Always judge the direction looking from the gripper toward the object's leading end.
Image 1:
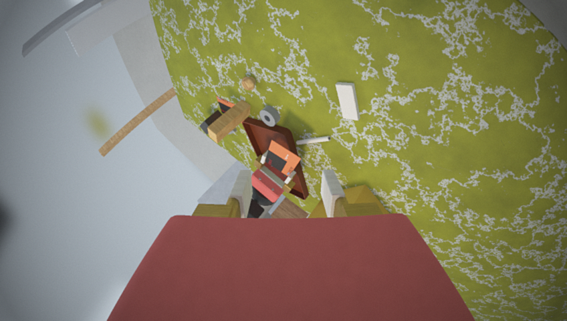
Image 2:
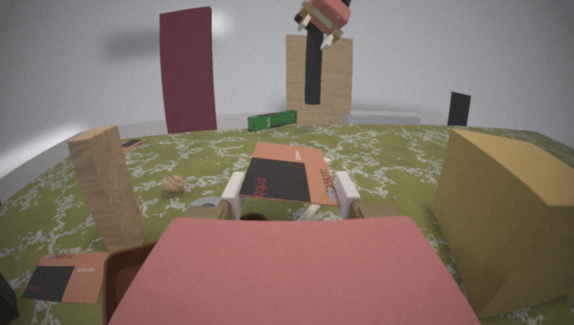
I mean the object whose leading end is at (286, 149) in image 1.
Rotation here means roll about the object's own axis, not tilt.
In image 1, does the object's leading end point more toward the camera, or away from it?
toward
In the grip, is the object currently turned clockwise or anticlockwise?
clockwise
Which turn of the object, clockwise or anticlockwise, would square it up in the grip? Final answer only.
anticlockwise
